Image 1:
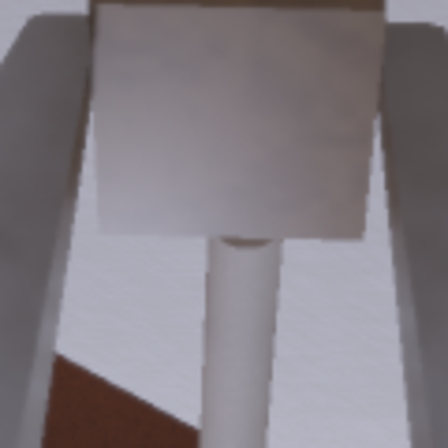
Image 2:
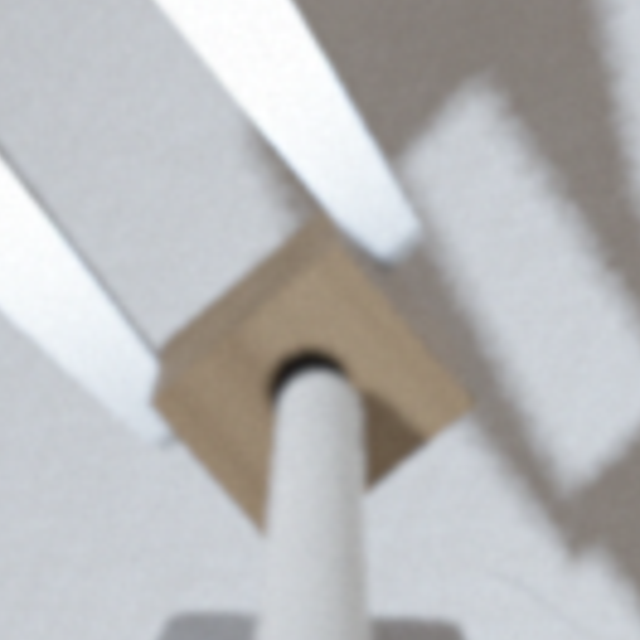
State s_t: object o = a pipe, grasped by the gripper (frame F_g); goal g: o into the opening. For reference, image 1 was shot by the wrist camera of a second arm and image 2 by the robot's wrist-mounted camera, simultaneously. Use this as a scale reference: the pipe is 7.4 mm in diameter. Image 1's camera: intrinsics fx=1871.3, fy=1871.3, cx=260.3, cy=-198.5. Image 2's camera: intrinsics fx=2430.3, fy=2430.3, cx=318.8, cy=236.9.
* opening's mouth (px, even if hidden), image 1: (242, 160)
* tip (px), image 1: (246, 217)
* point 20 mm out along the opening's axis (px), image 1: (238, 288)
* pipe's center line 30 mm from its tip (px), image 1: (235, 393)
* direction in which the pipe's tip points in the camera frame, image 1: [0.04, -0.77, -0.64]
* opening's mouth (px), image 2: (310, 390)
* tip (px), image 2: (319, 413)
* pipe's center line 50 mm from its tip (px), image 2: (315, 577)
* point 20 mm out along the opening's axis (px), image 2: (312, 441)
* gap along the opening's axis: 9.3 mm
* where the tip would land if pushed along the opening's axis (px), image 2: (318, 390)
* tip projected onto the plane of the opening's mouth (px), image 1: (248, 156)
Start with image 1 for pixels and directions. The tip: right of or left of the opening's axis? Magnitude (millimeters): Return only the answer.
right, 0.6 mm
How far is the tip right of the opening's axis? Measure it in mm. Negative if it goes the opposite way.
+0.6
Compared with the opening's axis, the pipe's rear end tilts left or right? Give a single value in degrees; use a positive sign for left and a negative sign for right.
+1
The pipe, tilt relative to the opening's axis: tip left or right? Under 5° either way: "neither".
neither
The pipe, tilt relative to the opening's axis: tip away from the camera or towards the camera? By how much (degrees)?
away, 1°
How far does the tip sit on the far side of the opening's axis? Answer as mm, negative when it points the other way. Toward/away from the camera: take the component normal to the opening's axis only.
+0.6
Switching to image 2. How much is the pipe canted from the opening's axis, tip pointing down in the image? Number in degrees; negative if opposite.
0
